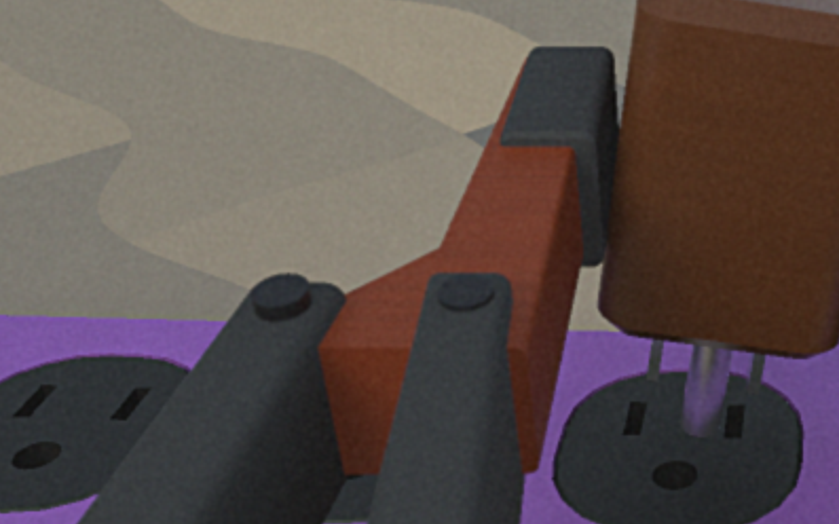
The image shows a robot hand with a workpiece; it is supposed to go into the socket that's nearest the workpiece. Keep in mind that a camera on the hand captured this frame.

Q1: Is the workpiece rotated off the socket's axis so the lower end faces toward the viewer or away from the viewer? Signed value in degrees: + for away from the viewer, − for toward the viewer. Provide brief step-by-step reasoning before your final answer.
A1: If it were straight, the workpiece would be seen about 55° from end-on
It's seen about 55° from end-on
Its upper end leans 55 - 55 = 0°
So: 0
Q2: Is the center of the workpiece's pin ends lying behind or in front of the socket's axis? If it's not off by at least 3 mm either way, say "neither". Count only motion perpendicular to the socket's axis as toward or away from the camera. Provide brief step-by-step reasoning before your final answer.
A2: Lower end at (701, 399), socket at (680, 444)
Gap along the axis ≈ 5.3 mm
Pushed straight in, it lands at (702, 434)
Its miss has a component of 8.9 px away from the viewer
Scale that way ≈ 4.95 px/mm
Offset = 8.9 / 4.95 = 1.8 mm
So: neither
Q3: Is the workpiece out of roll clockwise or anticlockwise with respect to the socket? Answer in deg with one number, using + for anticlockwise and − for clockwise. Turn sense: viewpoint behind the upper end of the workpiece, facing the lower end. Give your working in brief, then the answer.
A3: Across its lower end, its midline runs from (644, 391) to (758, 406)
Matched to the socket, that would run from (644, 389) to (757, 408)
So it's rolled about 3° anticlockwise
So: 3
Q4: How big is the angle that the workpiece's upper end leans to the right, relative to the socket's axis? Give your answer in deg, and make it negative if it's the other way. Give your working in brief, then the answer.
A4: Lower end at (701, 399)
50 mm back along its center line: (765, 22)
If it were straight, that would be at (691, 17)
The difference has a component of 73.3 px to the right
At about 9.14 px/mm, that's 73.3 / 9.14 = 8.0 mm
Its upper end leans asin(8.0 / 50) = 9° that way, so its lower end points to the left
So: 9
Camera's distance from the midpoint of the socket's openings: 17.4 cm
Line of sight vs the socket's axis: 53°
